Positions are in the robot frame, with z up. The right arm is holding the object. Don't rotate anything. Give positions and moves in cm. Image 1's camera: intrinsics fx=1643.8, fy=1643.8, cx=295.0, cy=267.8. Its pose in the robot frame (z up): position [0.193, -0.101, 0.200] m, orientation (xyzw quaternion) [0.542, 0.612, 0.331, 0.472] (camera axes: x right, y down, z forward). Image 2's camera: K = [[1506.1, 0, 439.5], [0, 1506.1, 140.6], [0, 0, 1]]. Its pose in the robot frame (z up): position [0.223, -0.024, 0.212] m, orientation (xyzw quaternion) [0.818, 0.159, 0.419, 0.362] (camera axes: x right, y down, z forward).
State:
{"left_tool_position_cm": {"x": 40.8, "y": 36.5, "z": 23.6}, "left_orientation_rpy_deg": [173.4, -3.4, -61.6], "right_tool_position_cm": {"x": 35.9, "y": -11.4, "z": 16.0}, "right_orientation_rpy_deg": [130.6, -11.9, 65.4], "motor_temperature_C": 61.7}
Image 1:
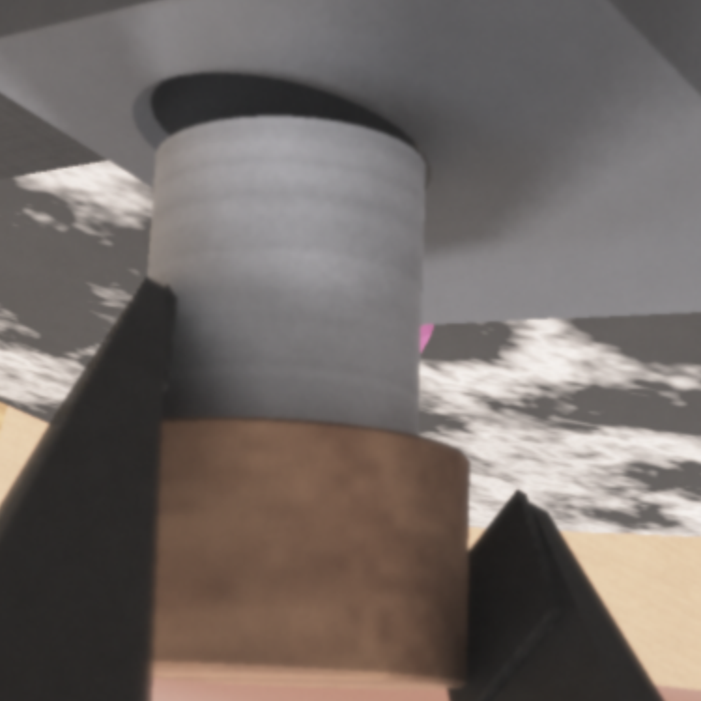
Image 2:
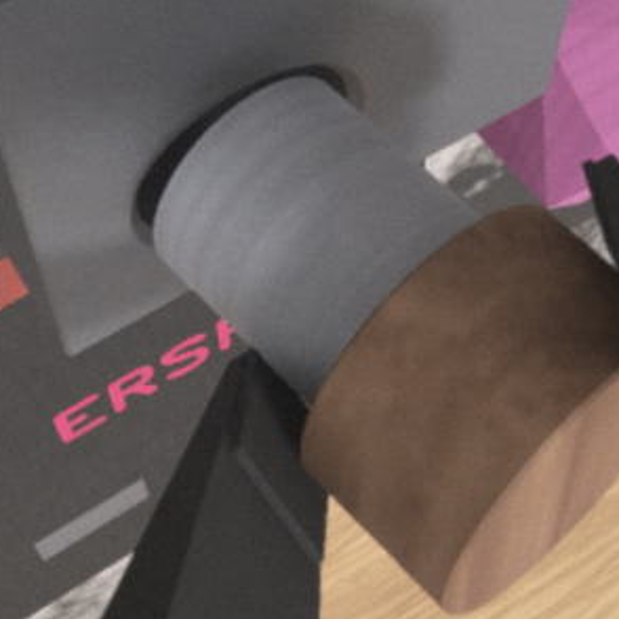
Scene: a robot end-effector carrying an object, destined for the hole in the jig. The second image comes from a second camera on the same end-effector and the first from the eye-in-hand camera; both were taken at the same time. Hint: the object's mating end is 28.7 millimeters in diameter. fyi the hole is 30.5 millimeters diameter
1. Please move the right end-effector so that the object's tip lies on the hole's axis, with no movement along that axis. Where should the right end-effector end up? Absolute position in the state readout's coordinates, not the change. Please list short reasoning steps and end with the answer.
Now at {"x": 35.9, "y": -11.4, "z": 16.0}
Move by {"x": 0.5, "y": -0.2, "z": 0.0}
x: 35.9 + 0.5 = 36.4
y: -11.4 - 0.2 = -11.6
z: 16.0 + 0.0 = 16.0
=> {"x": 36.4, "y": -11.6, "z": 16.0}
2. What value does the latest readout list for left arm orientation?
[173.4, -3.4, -61.6]
